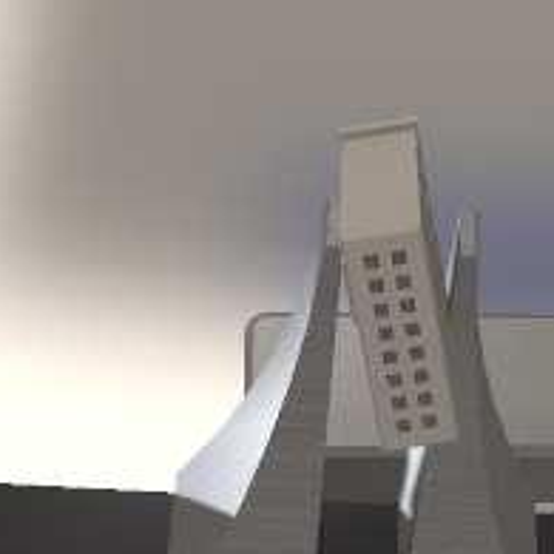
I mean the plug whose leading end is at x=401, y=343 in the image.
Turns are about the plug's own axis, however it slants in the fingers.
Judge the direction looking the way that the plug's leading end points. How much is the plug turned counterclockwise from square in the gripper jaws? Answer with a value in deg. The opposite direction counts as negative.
-14.3
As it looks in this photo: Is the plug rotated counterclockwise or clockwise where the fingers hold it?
Counterclockwise
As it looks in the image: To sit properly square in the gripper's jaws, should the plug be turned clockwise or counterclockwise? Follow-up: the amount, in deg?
14.3° clockwise
